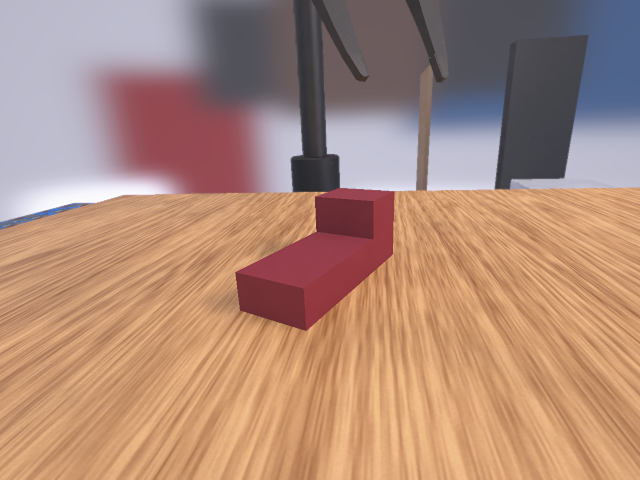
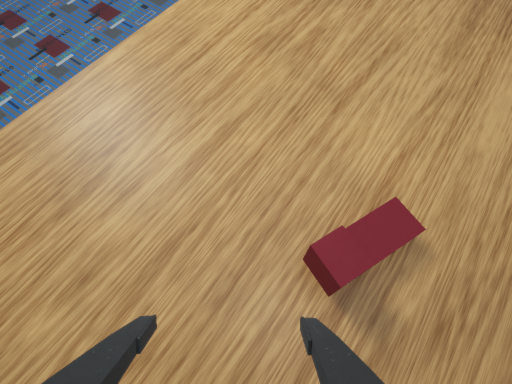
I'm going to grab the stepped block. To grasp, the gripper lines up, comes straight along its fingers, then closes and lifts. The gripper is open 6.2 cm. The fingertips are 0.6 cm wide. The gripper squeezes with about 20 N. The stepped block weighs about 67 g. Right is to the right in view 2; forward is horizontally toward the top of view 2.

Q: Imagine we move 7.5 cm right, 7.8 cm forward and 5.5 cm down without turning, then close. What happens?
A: The fingers miss it, and close on air.
